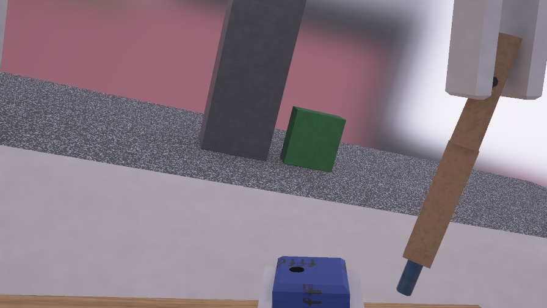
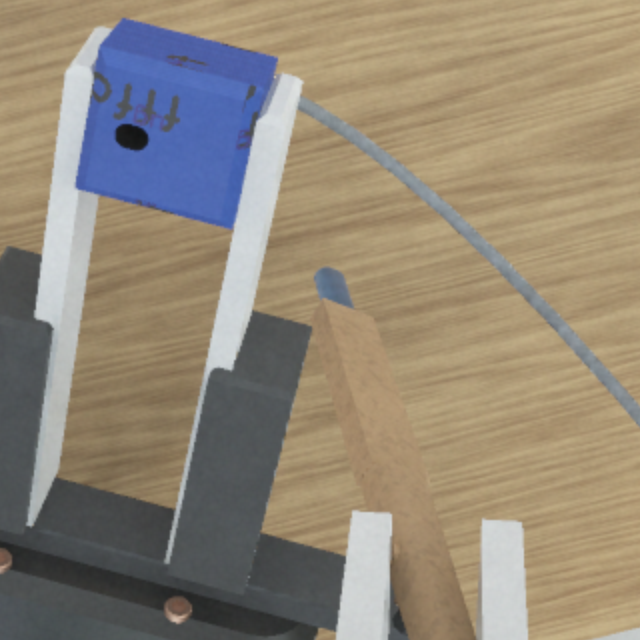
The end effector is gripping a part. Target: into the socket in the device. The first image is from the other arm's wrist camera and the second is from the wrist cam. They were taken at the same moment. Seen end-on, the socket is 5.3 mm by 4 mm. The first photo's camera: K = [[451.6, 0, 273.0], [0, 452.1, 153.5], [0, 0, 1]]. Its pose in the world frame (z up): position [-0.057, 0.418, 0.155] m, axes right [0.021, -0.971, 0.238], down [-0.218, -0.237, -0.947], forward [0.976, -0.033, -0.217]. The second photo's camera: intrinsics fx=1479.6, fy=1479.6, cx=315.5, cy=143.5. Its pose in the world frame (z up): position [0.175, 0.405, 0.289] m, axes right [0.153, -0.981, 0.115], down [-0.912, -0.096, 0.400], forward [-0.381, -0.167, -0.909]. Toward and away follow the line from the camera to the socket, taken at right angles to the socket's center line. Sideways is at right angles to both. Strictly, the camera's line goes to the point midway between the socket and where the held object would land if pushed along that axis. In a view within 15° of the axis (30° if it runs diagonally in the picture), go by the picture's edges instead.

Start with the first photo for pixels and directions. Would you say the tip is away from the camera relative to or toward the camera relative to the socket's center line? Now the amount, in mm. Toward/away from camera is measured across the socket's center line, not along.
Toward, 11.1 mm
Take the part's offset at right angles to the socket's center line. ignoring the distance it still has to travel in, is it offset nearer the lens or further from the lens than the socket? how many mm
nearer the lens, 11.1 mm
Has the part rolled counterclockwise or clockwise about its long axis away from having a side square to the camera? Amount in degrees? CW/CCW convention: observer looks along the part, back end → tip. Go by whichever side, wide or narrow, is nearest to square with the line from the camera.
Can't tell exactly from this view: probably between 18° clockwise and 11° counterclockwise. I'd look again from closer, or from another side.
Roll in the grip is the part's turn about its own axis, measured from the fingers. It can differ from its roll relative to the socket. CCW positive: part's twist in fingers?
-29°
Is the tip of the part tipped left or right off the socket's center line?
Left
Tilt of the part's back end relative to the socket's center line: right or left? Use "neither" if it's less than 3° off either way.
Right
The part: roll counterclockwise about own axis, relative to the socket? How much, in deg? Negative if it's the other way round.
-16
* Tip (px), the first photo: [403, 292]
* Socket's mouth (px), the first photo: [296, 269]
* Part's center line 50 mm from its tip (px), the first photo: [465, 142]
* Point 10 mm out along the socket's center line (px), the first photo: [297, 242]
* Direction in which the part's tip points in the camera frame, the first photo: [-0.28, 0.93, 0.25]
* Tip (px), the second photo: [329, 277]
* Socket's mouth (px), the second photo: [131, 137]
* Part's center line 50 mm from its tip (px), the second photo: [395, 489]
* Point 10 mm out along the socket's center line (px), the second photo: [114, 162]
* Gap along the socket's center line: 0.8 mm
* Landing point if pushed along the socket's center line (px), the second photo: [329, 275]
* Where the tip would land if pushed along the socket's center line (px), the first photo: [403, 294]
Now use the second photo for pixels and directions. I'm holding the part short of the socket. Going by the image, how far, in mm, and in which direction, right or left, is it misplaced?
35.7 mm, right
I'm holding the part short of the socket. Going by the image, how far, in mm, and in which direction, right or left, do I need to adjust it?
35.7 mm, left
